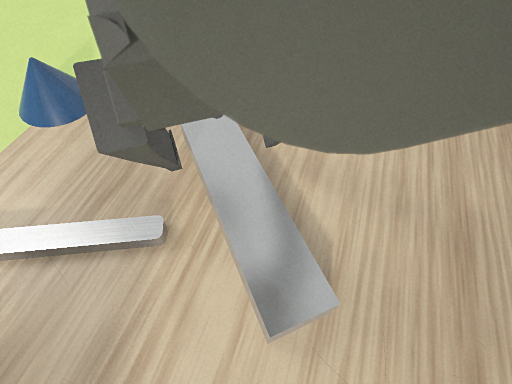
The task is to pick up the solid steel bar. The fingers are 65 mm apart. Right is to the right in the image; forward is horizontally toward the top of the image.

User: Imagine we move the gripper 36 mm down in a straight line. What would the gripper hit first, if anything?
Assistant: The table
